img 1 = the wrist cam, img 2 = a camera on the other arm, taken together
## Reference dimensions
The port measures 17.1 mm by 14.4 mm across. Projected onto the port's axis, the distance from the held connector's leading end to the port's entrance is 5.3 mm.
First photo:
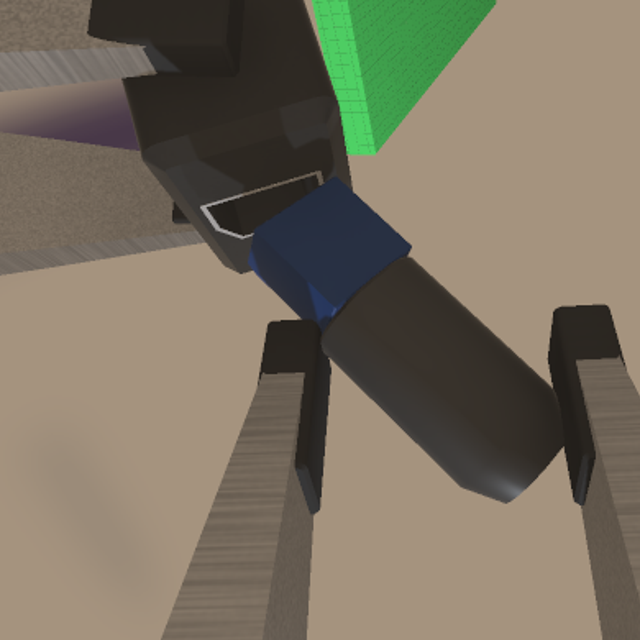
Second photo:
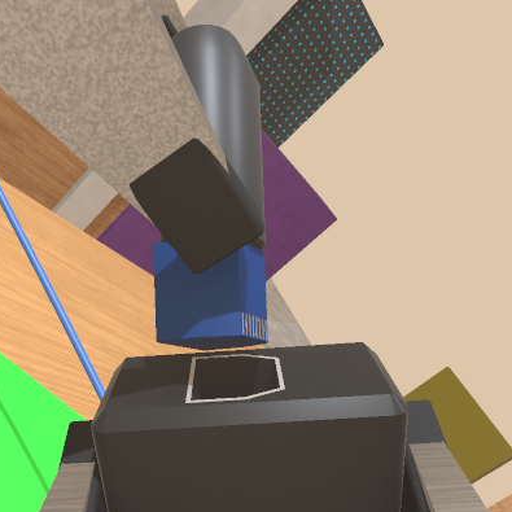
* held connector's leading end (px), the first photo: (288, 228)
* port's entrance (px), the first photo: (270, 209)
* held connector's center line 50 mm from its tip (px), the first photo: (531, 460)
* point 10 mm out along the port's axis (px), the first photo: (287, 266)
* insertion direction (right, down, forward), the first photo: [-0.31, -0.92, 0.24]
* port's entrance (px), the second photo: (235, 375)
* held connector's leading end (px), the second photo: (217, 343)
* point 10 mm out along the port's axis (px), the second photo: (231, 320)
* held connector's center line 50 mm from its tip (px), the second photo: (207, 58)
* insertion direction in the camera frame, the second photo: [0.07, 0.90, 0.43]
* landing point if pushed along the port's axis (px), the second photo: (219, 371)
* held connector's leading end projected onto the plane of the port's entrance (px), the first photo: (279, 198)

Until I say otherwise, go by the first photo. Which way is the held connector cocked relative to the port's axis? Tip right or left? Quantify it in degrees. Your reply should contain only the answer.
left, 28°

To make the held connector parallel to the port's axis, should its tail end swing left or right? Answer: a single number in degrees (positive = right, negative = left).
-28

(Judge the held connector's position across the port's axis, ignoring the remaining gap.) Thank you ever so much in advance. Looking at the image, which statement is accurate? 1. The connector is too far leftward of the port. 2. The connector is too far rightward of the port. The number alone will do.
2

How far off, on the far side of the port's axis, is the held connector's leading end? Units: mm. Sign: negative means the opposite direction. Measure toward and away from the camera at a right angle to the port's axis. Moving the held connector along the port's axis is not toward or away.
-2.8

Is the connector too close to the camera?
Yes.

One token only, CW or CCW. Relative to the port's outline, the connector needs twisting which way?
CCW

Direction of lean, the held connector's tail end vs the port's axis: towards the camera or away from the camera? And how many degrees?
0°
